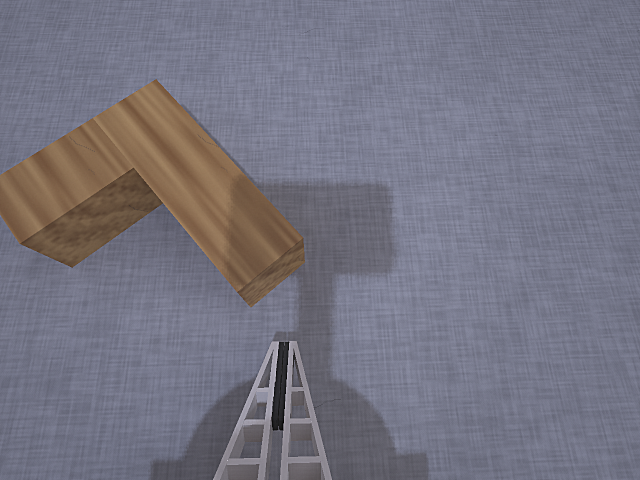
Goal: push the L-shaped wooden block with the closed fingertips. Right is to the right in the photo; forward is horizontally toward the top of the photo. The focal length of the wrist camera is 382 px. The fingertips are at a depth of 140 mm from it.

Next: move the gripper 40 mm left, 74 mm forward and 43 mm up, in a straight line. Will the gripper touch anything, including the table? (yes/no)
yes
